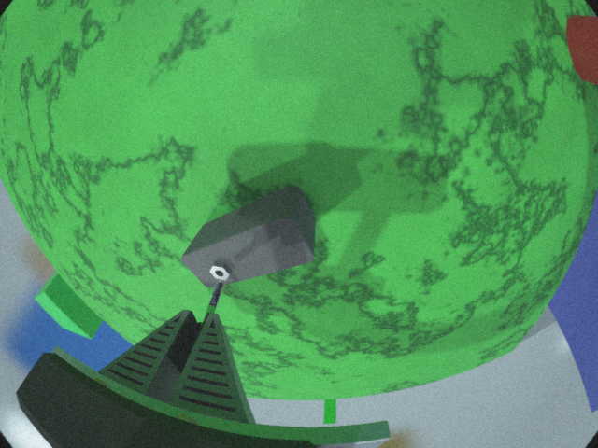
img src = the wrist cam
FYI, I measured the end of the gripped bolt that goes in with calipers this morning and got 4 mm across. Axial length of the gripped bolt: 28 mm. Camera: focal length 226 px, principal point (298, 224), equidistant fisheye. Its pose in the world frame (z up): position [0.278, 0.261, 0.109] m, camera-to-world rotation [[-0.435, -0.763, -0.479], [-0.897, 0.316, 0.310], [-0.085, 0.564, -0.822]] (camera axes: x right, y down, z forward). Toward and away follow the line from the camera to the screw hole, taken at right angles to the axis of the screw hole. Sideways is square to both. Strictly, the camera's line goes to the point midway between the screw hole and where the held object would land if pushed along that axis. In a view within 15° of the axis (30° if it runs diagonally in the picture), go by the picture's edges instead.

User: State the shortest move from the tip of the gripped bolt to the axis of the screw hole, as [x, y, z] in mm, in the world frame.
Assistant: [1.3, 2.7, 0.0]
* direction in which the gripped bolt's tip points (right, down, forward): [0.07, -0.63, 0.77]
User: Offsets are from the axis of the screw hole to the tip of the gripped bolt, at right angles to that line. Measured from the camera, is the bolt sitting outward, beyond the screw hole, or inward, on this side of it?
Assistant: Inward
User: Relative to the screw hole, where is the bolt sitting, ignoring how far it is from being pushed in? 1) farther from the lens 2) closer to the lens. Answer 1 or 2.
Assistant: 2
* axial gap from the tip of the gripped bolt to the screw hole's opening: 6.3 mm
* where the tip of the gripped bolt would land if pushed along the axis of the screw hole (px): (224, 273)
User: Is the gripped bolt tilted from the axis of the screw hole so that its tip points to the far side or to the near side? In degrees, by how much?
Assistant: 3.7° to the near side
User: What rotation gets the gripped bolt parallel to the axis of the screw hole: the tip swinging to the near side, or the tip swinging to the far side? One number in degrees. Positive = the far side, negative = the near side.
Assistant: +3.7
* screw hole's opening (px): (219, 273)
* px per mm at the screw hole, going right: 1.9
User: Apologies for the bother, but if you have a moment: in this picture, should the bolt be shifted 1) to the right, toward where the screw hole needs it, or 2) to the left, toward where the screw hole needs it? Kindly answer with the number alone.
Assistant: 2
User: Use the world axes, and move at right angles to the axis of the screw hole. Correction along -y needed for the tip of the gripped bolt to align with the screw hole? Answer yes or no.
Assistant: no
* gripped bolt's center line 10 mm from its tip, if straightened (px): (214, 298)
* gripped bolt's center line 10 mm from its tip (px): (214, 299)
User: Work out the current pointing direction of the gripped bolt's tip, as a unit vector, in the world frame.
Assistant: [0.08, -0.03, -1.00]
